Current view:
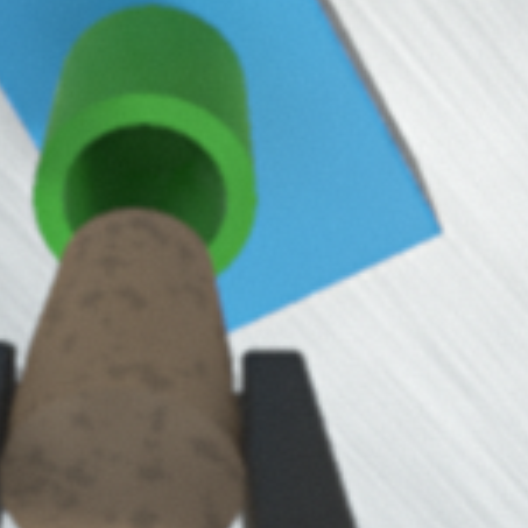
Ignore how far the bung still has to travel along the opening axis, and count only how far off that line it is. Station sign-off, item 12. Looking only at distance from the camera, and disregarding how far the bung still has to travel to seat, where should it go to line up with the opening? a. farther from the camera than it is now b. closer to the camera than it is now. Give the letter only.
a
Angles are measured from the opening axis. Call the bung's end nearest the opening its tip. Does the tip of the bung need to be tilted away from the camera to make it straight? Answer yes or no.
yes
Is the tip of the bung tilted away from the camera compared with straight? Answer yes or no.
no
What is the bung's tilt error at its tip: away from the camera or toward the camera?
The tip is off by 7° toward the camera.
